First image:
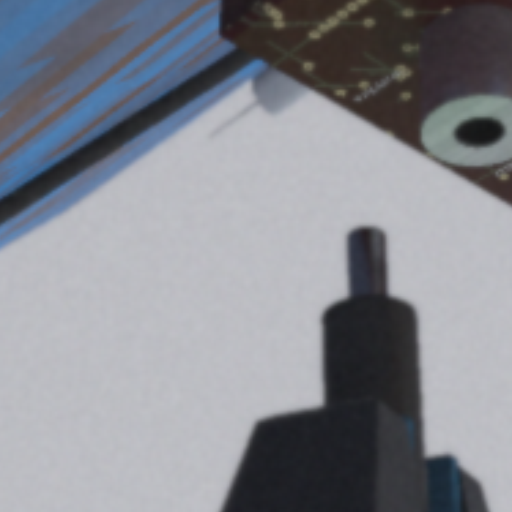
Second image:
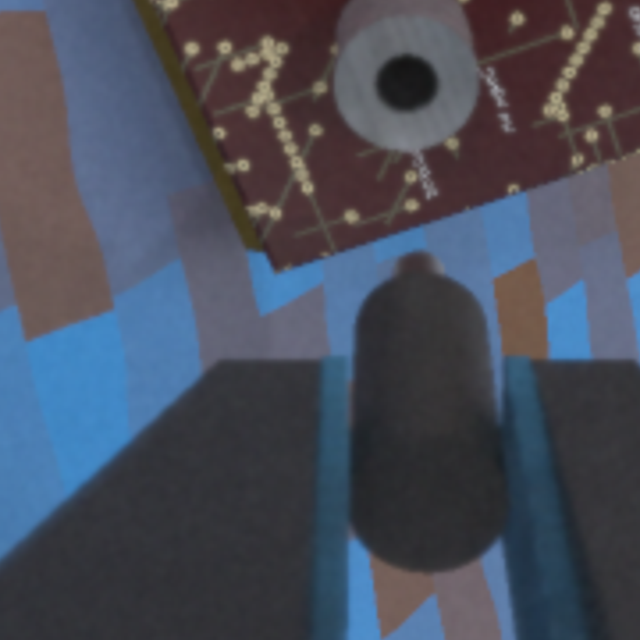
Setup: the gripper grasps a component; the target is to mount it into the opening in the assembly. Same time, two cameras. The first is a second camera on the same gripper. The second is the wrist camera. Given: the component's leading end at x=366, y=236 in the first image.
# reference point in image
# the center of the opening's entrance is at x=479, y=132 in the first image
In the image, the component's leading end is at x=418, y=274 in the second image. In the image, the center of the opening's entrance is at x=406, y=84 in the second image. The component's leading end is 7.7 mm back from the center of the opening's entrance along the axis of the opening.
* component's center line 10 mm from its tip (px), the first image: x=369, y=326
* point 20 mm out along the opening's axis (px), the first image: x=487, y=322
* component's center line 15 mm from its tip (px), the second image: x=422, y=374
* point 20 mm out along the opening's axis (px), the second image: x=416, y=196
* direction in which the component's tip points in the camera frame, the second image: [0.02, -0.34, 0.94]
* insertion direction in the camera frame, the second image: [0.00, -0.38, 0.93]
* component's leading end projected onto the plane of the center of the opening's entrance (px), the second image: x=414, y=228
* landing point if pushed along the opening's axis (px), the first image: x=365, y=169
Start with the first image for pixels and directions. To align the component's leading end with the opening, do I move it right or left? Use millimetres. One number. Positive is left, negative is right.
-11
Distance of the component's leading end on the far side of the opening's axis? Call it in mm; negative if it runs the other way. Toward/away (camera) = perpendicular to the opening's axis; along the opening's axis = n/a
+5
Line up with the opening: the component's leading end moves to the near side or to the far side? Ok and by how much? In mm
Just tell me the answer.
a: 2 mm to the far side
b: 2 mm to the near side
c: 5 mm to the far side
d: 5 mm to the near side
d
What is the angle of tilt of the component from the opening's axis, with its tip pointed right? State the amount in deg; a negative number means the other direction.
-1.8
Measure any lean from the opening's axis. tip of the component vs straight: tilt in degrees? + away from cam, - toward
+2.1°
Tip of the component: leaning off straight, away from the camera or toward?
Away
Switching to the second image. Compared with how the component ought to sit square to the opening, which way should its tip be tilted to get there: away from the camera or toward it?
Toward it
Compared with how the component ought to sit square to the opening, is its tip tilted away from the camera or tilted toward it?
Away from the camera
